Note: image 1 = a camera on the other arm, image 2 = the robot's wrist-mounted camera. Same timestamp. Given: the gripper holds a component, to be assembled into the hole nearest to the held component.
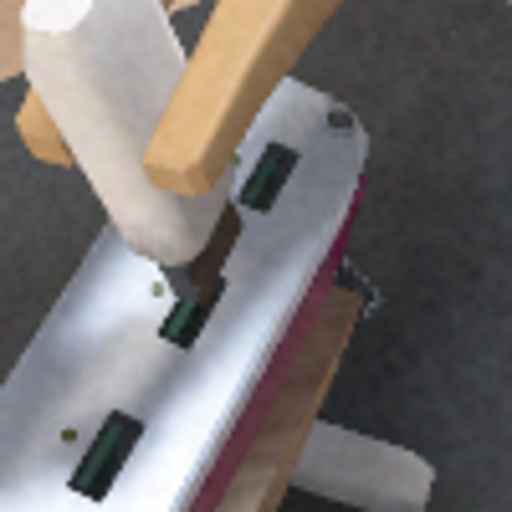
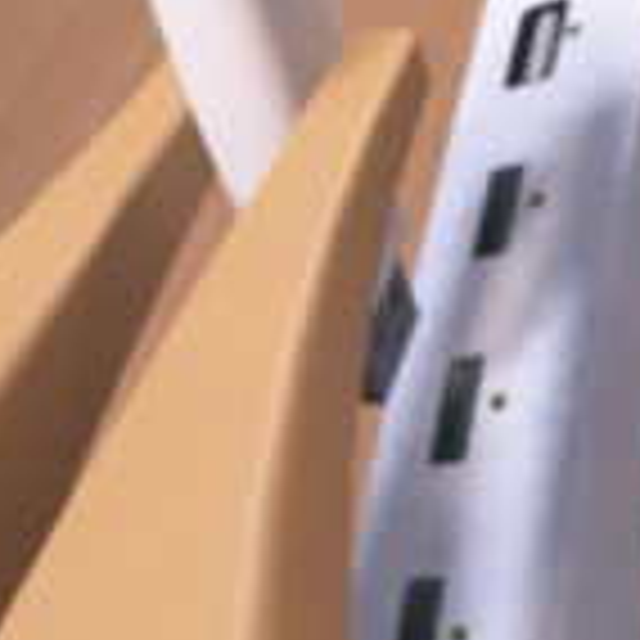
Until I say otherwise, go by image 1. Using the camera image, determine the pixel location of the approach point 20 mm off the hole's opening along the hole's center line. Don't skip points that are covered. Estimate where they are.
[212, 218]

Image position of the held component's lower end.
[209, 260]

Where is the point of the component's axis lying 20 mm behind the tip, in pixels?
[163, 171]

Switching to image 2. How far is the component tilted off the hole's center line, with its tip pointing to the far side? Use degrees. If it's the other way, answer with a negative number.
9

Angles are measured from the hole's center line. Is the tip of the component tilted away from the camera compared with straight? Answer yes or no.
yes

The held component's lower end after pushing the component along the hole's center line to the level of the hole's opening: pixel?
[451, 412]

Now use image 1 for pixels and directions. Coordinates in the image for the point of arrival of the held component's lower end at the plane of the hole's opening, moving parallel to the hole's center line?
[199, 307]

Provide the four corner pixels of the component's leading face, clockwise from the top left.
[213, 216], [245, 225], [205, 306], [173, 297]

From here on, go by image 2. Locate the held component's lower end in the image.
[383, 358]

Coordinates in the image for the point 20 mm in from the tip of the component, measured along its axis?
[320, 202]

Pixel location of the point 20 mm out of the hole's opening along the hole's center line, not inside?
[330, 304]

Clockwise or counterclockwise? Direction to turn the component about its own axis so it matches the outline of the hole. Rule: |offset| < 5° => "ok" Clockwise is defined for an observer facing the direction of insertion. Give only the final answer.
ok

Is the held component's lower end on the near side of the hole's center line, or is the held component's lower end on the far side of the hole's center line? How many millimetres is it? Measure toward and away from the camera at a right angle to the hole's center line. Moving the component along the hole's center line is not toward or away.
0 mm

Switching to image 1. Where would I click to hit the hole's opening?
[193, 307]

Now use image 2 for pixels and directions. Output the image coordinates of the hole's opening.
[457, 409]

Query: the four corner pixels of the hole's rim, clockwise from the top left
[448, 358], [486, 352], [466, 462], [426, 466]
